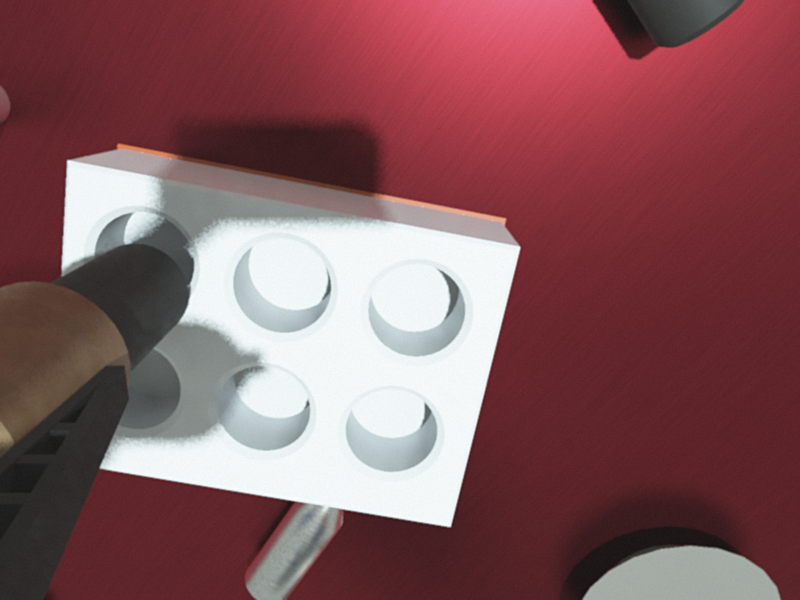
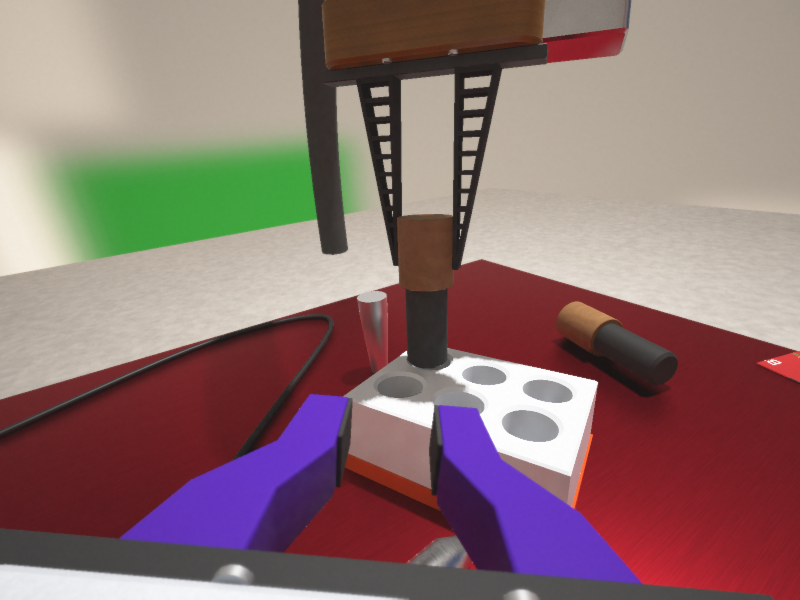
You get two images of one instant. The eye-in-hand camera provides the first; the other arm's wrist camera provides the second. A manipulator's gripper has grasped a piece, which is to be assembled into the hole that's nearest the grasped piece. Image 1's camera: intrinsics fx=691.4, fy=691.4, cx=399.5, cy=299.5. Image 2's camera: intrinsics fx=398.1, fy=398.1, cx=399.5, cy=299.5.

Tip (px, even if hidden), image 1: (142, 288)
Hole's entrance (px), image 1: (141, 263)
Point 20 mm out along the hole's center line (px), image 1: (111, 283)
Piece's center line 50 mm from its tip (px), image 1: (48, 360)
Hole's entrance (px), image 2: (429, 359)
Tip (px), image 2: (427, 360)
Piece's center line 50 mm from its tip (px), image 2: (426, 285)
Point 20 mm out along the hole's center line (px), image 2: (430, 330)
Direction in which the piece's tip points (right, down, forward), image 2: [0.03, 0.95, 0.30]
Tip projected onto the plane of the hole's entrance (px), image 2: (427, 363)
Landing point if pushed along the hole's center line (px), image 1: (145, 286)

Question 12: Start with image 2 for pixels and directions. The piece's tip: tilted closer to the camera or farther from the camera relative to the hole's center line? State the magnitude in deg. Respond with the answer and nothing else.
0.0°

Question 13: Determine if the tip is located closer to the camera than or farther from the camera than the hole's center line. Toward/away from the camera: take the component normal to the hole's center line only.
Closer

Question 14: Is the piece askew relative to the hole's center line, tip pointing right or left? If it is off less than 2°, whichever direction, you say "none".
none

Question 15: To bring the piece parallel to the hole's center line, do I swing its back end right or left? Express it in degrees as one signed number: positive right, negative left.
0.7
